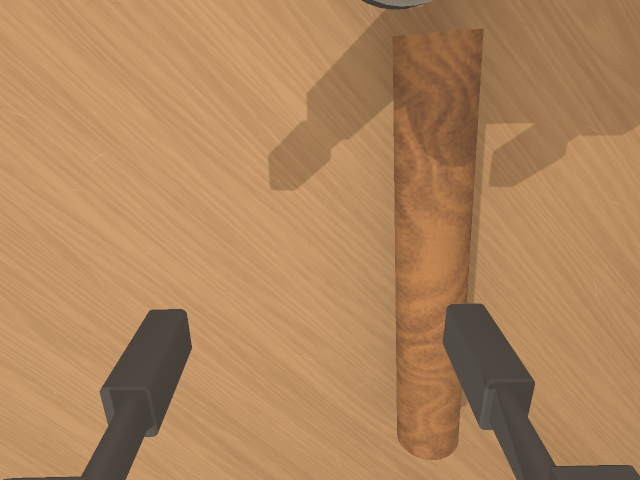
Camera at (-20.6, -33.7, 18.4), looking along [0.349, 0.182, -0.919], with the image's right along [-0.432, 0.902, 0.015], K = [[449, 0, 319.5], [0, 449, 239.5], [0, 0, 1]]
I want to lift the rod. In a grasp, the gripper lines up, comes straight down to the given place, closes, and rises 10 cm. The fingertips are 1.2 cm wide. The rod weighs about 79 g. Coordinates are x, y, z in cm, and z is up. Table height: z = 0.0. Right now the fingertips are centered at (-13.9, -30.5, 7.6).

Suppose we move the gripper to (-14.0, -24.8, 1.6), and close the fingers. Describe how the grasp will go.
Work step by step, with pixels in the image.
Open fingertips: (350, 294) and (519, 291)
Their height above the table: 1.6 cm
Way in: clear.
The fingers overlap it by 1.4 cm from their tips.
Width at the pads: 3.0 cm
Once gripped, the pads press on it about 5° from head-on.
Weight: about 79 g
Center of mass: (431, 272), 1.0 cm horizontally from the middle of where it's gripped
The pads can hold that.
Answer: It's held firmly, and lifts cleanly.

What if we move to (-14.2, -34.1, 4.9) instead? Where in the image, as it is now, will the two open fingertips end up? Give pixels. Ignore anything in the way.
(105, 236) and (330, 232)

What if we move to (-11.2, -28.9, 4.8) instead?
(225, 357) and (421, 353)

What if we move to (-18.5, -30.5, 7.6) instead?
(250, 191) and (539, 186)

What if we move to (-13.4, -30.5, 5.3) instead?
(201, 303) and (417, 299)
